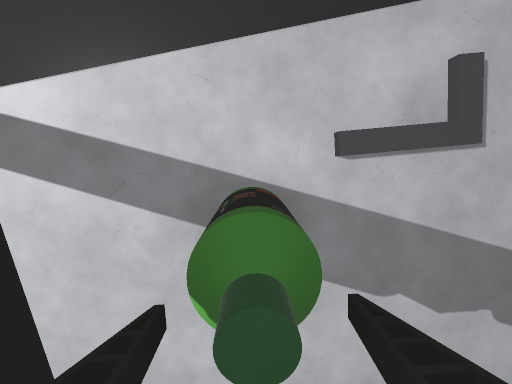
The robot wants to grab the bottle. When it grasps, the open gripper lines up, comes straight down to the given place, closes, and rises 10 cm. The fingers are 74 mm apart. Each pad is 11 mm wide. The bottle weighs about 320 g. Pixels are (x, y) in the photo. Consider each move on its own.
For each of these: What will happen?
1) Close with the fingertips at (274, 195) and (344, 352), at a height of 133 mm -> The fingers miss it, and close on air.
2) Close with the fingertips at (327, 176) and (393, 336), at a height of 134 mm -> The fingers miss it, and close on air.
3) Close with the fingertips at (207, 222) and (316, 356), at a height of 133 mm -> It's held firmly, and lifts cleanly.
